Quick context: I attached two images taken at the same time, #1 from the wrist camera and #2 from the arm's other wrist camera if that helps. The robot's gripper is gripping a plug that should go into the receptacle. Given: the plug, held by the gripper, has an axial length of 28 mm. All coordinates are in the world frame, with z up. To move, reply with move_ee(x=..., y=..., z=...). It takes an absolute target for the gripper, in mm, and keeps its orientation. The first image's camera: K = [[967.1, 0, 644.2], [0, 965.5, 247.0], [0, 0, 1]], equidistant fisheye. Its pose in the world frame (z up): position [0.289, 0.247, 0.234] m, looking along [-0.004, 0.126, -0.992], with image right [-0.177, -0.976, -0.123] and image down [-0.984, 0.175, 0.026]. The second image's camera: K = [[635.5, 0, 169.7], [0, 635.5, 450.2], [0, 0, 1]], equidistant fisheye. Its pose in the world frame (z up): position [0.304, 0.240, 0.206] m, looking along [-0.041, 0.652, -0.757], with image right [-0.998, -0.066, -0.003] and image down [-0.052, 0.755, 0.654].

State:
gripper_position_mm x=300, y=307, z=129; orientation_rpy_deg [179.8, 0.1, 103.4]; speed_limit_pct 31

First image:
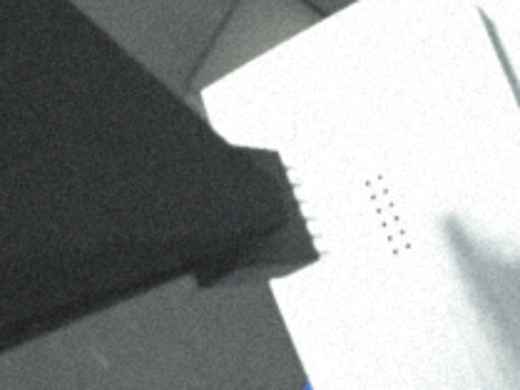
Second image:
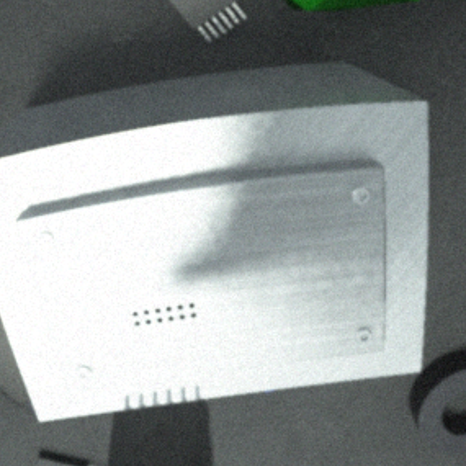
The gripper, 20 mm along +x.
move_ee(x=320, y=307, z=129)
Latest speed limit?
31%
